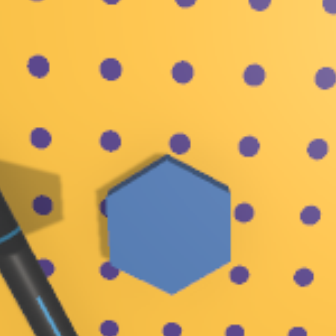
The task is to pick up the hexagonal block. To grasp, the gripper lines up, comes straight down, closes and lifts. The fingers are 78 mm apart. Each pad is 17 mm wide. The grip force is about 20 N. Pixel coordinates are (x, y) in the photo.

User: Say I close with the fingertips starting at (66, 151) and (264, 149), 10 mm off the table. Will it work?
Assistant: No
